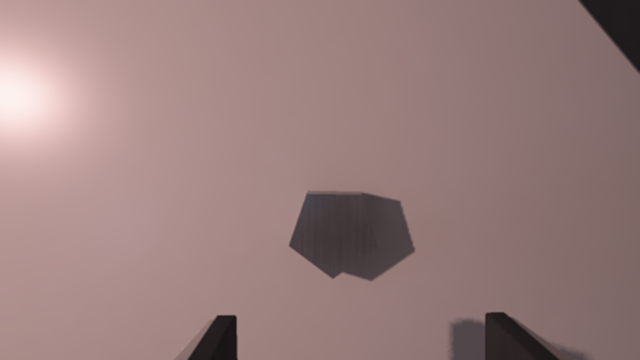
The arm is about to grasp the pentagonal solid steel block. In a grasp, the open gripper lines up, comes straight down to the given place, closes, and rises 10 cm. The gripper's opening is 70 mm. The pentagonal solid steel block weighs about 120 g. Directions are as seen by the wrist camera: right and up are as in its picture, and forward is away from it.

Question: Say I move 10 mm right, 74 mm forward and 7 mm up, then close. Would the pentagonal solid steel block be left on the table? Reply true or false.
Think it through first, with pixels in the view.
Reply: Open fingertips: [289, 274] and [447, 272]
Their height above the table: 6 mm
Way in: clear.
The fingers overlap it by 11 mm from their tips.
They only catch its edge, so the first finger pushes it aside.
Answer: true

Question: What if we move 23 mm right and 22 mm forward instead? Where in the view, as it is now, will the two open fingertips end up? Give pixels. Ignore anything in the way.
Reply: [319, 327] and [531, 325]
